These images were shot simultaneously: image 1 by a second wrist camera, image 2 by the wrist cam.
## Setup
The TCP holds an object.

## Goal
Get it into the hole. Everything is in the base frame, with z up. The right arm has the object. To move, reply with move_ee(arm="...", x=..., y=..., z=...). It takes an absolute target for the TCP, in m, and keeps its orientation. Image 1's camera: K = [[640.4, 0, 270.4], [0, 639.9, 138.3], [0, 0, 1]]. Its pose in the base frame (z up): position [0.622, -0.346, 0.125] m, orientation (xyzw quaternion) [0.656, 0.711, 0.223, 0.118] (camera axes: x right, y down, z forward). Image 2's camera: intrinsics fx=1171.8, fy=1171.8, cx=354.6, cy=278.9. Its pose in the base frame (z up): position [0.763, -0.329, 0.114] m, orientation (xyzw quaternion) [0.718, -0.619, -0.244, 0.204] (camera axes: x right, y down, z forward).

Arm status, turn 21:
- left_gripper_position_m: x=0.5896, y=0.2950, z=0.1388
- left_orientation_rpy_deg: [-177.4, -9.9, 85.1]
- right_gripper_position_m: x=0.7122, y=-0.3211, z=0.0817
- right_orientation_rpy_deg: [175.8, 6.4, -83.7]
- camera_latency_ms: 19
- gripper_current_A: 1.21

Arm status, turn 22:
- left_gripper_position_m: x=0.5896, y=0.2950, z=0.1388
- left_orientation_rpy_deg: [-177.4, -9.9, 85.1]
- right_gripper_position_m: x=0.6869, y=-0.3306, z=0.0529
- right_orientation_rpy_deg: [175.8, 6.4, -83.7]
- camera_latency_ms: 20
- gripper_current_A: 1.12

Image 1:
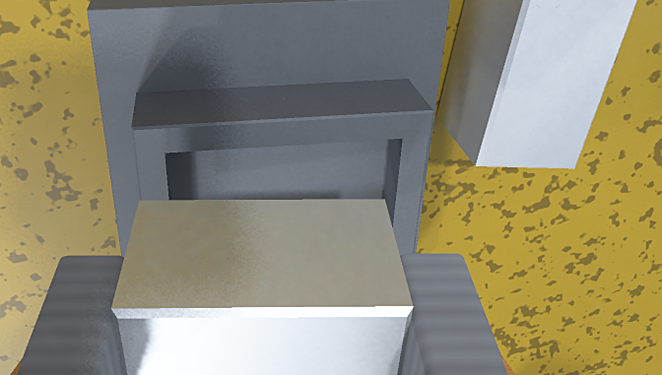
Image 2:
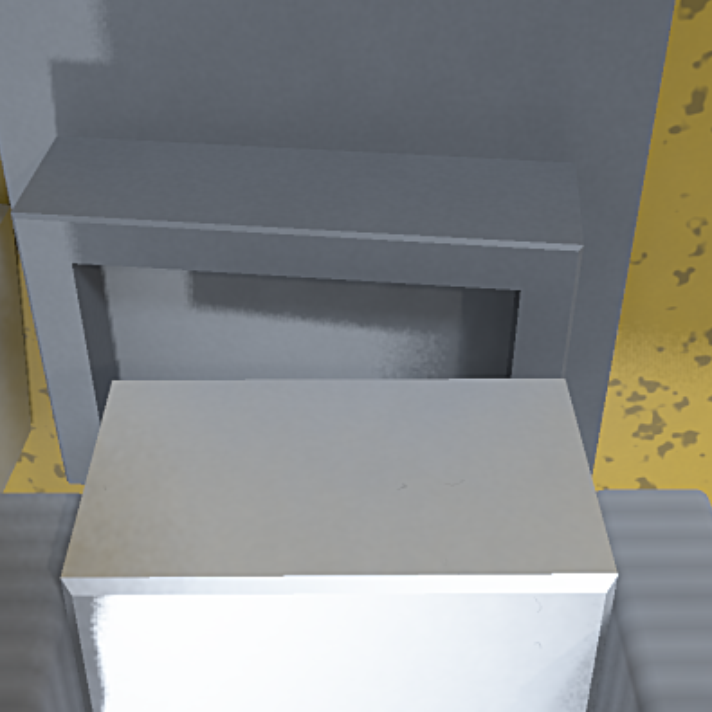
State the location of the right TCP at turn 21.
x=0.7122, y=-0.3211, z=0.0817
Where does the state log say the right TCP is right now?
x=0.6869, y=-0.3306, z=0.0529
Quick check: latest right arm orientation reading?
[175.8, 6.4, -83.7]
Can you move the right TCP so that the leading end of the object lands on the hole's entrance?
move_ee(arm="right", x=0.6862, y=-0.3252, z=0.0413)
